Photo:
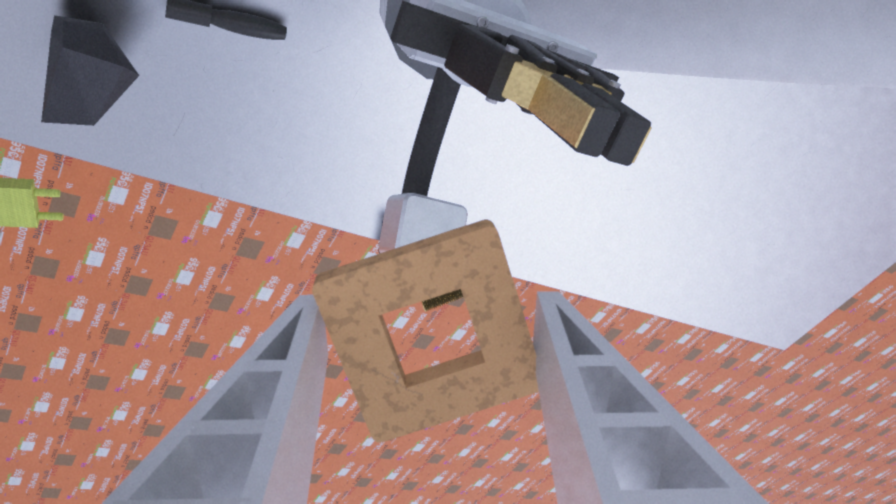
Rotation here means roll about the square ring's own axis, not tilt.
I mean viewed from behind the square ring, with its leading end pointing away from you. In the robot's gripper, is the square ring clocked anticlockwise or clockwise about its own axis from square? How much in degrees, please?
Anticlockwise, 17°

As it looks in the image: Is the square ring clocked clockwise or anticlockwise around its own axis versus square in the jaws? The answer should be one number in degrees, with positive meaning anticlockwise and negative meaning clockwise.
17
